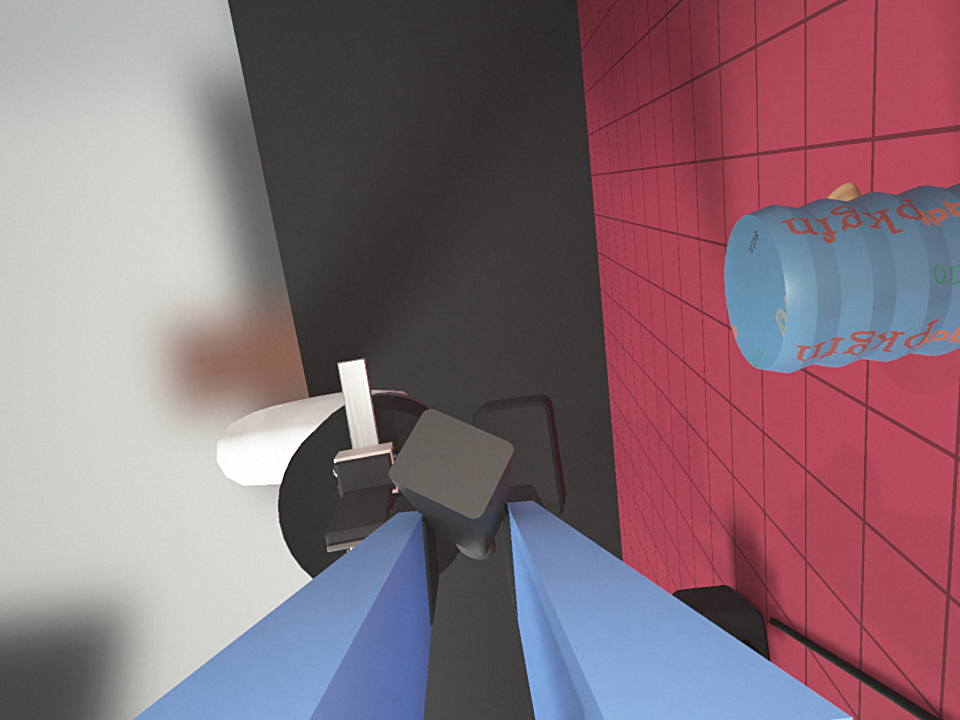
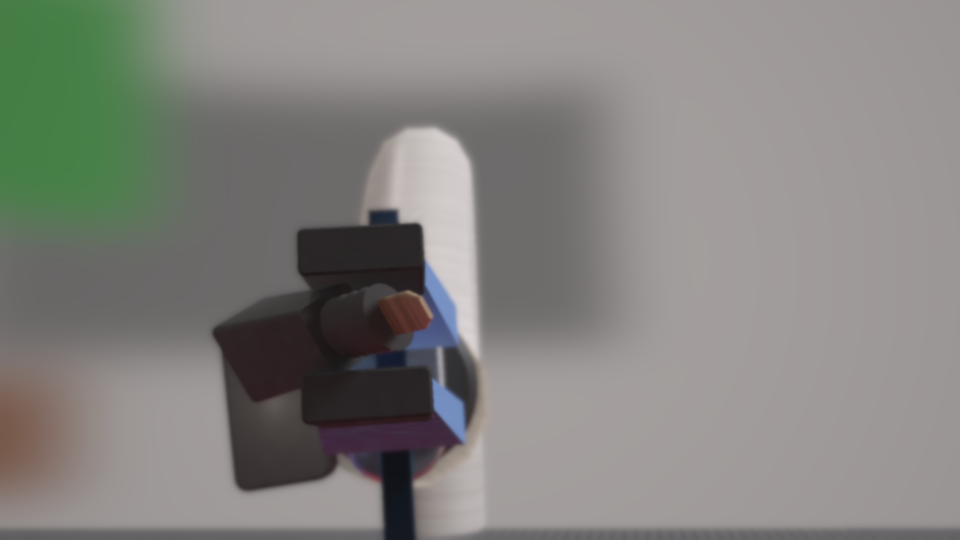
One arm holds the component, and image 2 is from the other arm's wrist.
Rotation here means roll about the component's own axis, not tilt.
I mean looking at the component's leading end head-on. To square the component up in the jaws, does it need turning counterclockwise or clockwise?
Clockwise
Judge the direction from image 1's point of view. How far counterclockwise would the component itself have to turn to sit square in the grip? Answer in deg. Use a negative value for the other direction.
31.4
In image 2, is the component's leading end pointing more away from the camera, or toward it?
Toward
